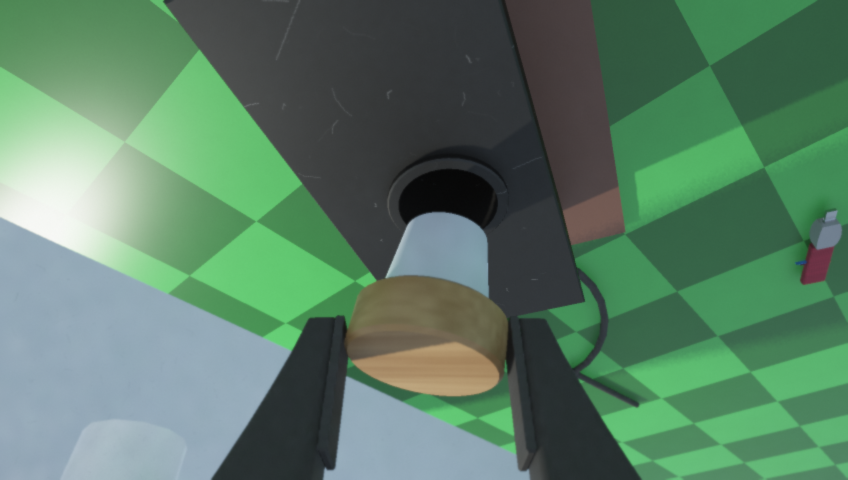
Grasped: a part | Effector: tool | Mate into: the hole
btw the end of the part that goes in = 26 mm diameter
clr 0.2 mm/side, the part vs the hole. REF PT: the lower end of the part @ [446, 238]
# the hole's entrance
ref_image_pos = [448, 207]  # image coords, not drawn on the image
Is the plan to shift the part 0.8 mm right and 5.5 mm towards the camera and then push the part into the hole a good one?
Not yet. Tilt the part's rear end 10.1 degrees right and 5.5 degrees towards the camera, pivoting on its leading end. Then make that move, and guide it straight in.
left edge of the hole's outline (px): [398, 208]
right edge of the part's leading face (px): [487, 243]
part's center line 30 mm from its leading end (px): [426, 342]
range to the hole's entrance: 13.5 cm
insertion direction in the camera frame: [0.01, -0.74, 0.67]
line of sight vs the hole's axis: 44.4 degrees
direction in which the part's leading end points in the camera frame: [0.18, -0.80, 0.58]
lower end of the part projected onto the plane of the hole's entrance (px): [445, 221]
